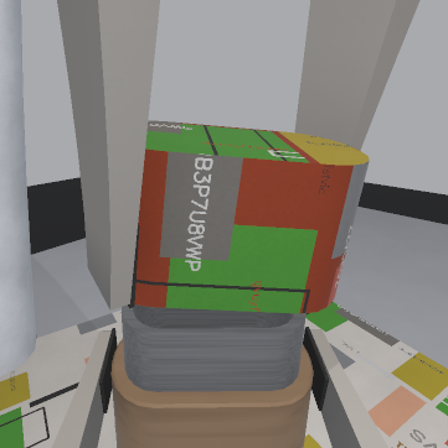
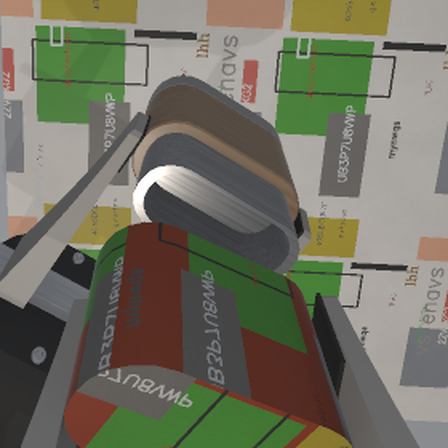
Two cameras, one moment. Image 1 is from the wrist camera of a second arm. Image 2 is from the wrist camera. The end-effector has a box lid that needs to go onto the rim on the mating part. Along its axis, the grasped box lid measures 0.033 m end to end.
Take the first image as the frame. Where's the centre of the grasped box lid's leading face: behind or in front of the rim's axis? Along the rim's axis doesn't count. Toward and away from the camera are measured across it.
in front
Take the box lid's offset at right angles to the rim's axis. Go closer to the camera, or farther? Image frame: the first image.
Farther.
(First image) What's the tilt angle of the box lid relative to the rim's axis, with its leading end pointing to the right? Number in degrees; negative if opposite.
-5
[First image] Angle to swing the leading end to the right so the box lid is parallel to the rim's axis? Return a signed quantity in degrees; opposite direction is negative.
5
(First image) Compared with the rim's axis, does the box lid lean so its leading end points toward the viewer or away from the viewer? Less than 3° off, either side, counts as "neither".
neither
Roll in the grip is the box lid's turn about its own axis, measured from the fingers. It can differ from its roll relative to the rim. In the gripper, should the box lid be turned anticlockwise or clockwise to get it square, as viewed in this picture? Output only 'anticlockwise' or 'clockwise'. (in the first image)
anticlockwise
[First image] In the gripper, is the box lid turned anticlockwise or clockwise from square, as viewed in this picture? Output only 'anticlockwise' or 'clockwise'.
clockwise
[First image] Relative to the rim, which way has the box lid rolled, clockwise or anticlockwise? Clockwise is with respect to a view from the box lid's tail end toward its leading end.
anticlockwise
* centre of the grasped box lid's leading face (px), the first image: (218, 270)
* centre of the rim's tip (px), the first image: (213, 301)
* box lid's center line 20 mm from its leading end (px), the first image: (228, 194)
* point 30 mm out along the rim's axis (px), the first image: (215, 201)
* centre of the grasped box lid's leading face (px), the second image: (202, 288)
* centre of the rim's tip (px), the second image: (216, 226)
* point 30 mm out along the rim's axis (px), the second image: (219, 321)
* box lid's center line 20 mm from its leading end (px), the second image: (208, 369)
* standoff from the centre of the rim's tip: 15 mm
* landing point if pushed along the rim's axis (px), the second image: (203, 244)
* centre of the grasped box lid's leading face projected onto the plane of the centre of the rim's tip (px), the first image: (216, 321)
